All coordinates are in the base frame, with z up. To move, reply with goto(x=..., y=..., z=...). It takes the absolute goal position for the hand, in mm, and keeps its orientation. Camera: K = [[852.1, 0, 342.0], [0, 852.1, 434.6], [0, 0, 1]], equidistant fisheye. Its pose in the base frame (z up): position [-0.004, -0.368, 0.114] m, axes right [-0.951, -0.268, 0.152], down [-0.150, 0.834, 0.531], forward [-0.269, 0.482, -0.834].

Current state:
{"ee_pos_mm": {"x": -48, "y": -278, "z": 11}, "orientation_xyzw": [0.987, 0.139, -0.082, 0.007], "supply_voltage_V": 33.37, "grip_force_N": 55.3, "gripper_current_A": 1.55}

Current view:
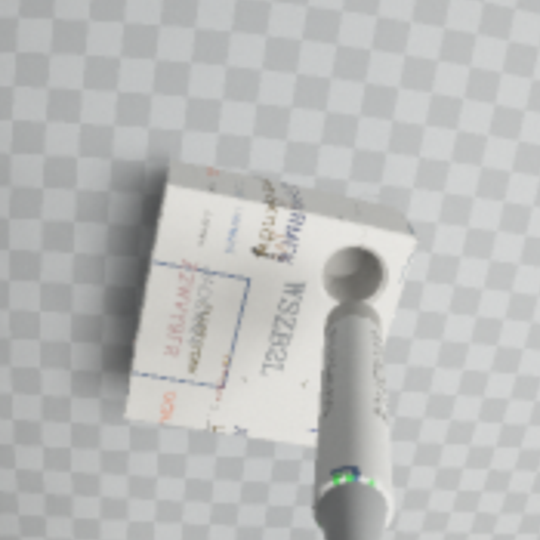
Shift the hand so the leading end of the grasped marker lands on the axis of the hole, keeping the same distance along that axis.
goto(x=-54, y=-279, z=11)
